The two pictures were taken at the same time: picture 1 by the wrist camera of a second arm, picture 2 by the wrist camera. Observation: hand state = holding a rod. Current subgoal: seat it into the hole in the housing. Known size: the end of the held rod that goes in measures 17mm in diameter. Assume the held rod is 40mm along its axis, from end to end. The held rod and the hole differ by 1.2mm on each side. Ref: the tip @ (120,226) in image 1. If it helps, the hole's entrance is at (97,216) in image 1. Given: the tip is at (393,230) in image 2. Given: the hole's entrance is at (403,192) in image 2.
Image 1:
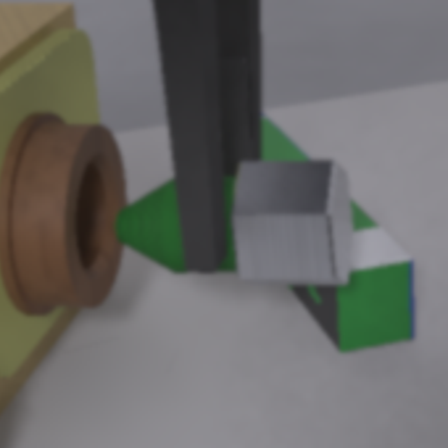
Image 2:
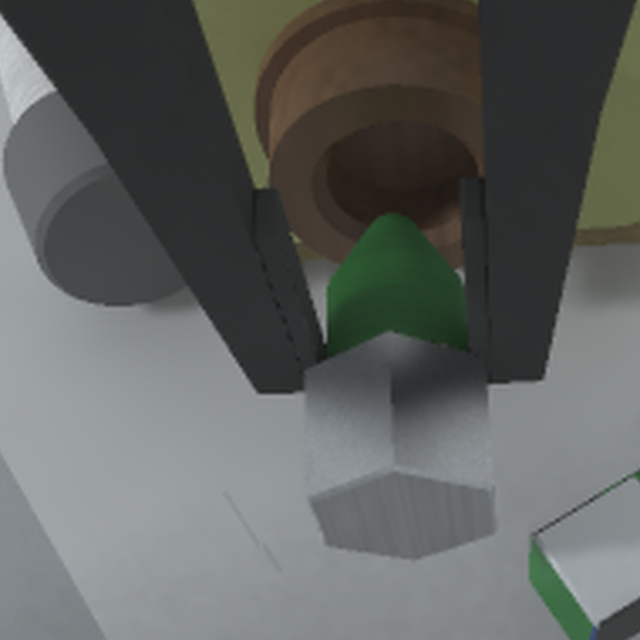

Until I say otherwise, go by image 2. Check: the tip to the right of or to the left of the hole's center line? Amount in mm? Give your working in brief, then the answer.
Tip at (393,230), hole at (403,192)
Gap along the axis ≈ 4.7 mm
Pushed straight in, it lands at (393,199)
Its miss has a component of 10.6 px left
Scale that way ≈ 7.94 px/mm
Offset = 10.6 / 7.94 = 1.3 mm
=> Left, 1.3 mm
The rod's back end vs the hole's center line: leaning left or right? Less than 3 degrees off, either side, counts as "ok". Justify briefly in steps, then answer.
Tip at (393,230)
30 mm back along its center line: (402,439)
If it were straight, that would be at (395,446)
The difference has a component of 6.5 px right
At about 8.62 px/mm, that's 6.5 / 8.62 = 0.8 mm
Its back end leans asin(0.8 / 30) = 2° that way, so its tip points left
=> ok
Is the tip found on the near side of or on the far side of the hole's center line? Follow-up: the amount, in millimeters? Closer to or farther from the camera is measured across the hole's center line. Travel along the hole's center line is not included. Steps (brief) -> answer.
Image 2: tip at (393,230), hole at (403,192)
Image 1: tip at (120,226), hole at (97,216)
Let g be the gap along the axis, d the offset away from image 2's camera, and s the offset to the right in image 2
s ≈ -1.3 mm
In image 2 it looks 4.4 mm out along the axis: 0.76 g + 0.65 d = 4.4
In image 1 it looks 1.7 mm across the axis (down is positive): 0.95 d - 0.31 s = 1.7
Solving: g = 4.6 mm, d = 1.4 mm
=> Far side, 1.4 mm
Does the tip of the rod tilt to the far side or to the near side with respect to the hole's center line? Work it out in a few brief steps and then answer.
If it were straight, the rod would be seen about 51° from end-on
It's seen about 48° from end-on
Its back end leans 51 - 48 = 3° to the near side, so its tip points to the far side
=> Far side
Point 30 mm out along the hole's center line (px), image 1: (258,223)
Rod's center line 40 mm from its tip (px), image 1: (340,223)
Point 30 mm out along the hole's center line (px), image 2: (406,405)
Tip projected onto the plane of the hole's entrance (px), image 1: (95,225)
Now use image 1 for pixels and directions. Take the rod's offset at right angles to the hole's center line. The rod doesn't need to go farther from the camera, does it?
Yes, it does.
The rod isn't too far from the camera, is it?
No, it isn't.
